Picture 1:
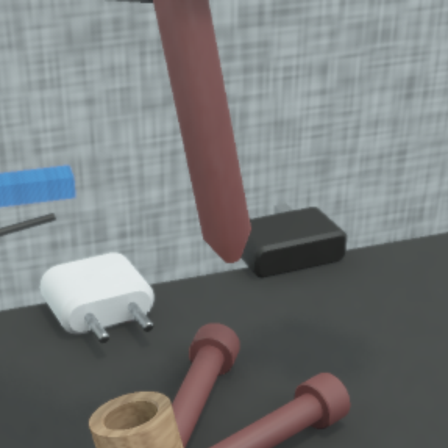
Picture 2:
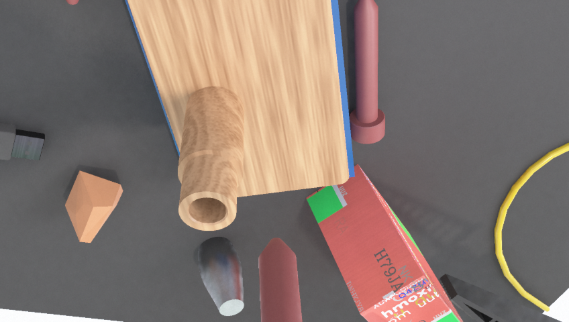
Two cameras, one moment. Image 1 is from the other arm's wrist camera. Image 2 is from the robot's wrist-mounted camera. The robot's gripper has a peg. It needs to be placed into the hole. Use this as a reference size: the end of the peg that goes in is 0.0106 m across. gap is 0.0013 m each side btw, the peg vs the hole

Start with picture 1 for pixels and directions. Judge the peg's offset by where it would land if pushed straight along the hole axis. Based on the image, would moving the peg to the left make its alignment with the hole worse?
No

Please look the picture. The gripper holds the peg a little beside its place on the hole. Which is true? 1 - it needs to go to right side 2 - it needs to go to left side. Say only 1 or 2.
2

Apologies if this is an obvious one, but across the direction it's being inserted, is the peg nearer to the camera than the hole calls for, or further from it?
nearer
